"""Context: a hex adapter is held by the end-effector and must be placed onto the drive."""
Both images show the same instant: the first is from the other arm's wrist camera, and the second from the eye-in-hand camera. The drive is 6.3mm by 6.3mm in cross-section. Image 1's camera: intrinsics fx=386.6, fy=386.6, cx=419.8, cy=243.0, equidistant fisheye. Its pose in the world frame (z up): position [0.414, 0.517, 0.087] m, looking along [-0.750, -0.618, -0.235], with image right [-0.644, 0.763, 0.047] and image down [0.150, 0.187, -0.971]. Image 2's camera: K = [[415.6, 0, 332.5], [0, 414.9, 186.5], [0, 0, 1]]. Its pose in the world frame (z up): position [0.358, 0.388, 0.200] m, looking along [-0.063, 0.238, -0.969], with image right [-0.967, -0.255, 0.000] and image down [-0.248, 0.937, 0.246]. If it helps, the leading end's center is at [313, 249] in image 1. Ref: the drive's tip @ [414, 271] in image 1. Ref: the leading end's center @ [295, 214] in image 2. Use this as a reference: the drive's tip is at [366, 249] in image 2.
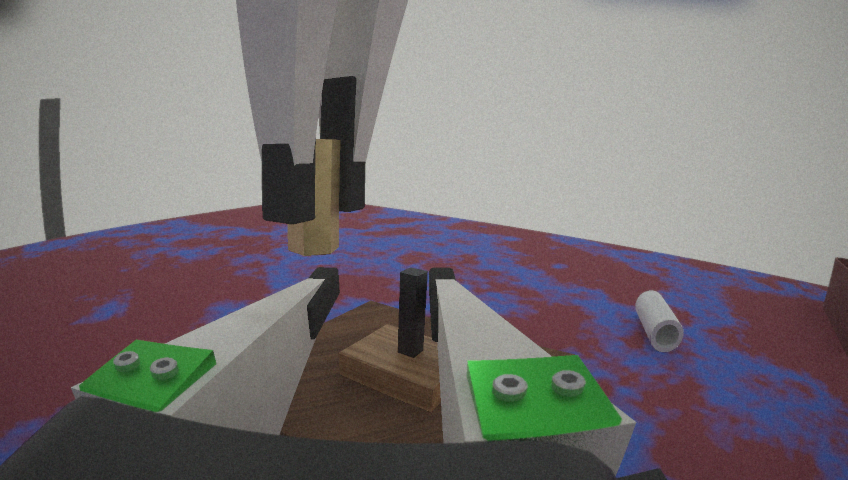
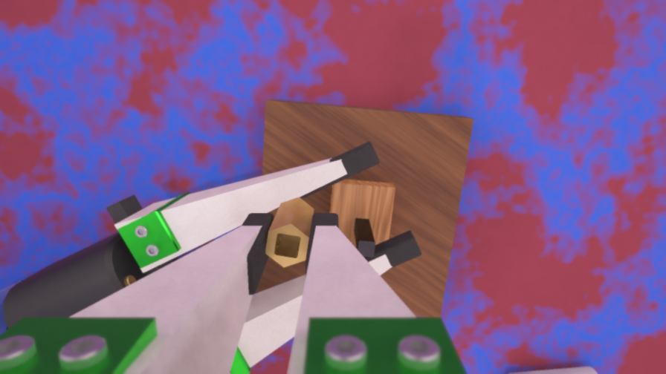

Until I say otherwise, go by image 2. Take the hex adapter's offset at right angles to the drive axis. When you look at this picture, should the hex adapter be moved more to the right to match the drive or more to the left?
right
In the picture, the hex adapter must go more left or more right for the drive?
More right
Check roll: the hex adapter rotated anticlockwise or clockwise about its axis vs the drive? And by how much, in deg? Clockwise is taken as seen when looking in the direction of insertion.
5° clockwise
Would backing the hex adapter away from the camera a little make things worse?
No
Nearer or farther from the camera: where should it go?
farther
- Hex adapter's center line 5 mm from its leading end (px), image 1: [313, 230]
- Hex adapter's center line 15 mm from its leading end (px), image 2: [291, 229]
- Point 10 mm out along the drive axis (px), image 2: [368, 259]
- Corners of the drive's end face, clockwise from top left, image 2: [358, 240], [375, 242], [373, 257], [357, 256]
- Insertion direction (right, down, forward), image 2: [0.00, -0.25, 0.97]
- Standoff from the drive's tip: 10 mm
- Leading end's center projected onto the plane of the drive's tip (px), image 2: [298, 206]
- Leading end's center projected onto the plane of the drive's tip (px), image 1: [314, 284]
